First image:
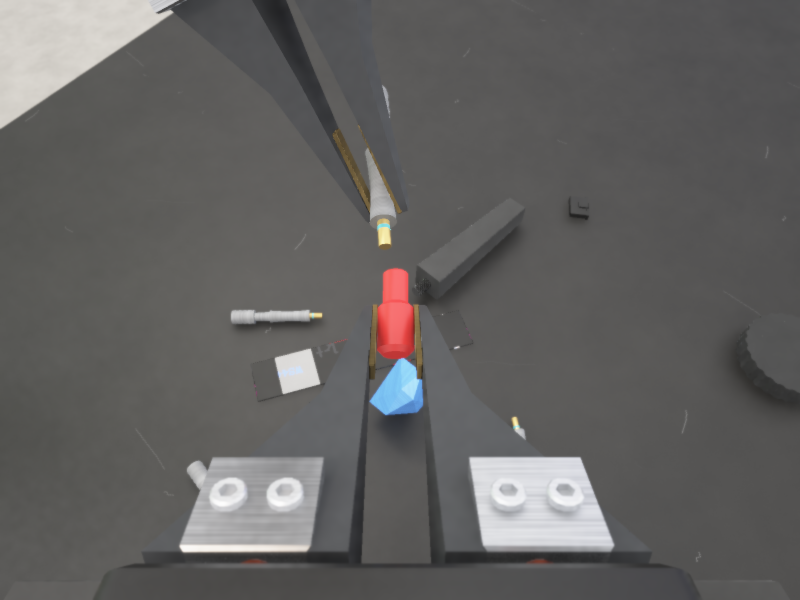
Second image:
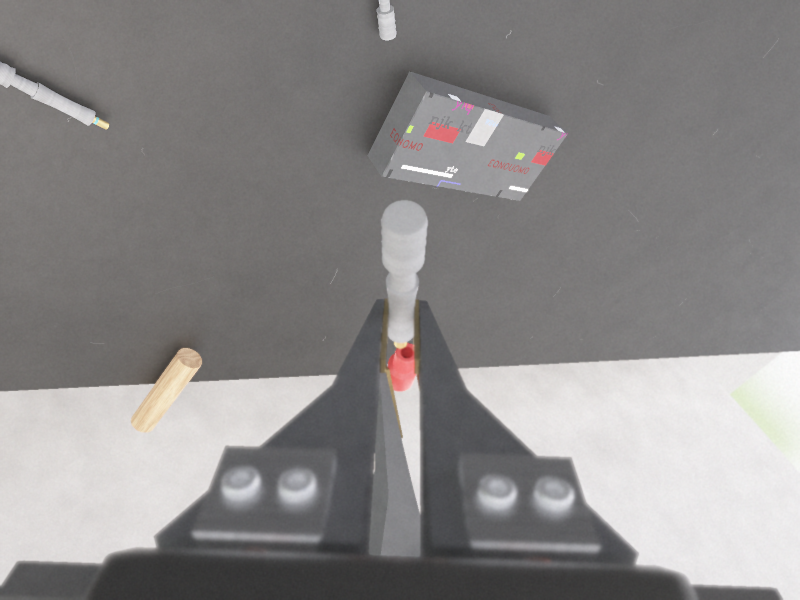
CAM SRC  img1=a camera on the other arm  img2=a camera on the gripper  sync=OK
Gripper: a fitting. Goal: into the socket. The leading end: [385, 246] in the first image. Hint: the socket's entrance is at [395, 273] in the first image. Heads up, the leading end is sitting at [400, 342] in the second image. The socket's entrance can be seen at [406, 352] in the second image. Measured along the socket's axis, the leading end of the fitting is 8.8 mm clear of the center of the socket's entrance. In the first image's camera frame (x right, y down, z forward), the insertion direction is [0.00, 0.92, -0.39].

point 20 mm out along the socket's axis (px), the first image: [395, 212]
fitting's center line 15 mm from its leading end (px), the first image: [381, 203]
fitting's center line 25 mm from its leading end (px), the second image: [401, 301]
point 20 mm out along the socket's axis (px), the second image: [415, 324]
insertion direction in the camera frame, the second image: [-0.10, 0.46, 0.88]
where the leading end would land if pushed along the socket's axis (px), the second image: [397, 354]
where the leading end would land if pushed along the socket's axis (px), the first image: [384, 274]
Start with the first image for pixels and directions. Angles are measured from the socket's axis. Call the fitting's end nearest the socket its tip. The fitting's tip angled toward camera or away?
toward
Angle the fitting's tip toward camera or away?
away
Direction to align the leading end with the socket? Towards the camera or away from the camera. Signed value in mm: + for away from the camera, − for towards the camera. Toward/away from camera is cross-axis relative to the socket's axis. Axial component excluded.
-0.5
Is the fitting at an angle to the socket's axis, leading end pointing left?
no
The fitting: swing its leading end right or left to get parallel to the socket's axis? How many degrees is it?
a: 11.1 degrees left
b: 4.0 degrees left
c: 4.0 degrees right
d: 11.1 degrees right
b
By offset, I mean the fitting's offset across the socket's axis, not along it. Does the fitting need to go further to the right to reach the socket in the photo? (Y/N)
Y
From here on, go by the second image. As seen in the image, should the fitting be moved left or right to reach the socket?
Right
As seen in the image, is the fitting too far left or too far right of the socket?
Too far left
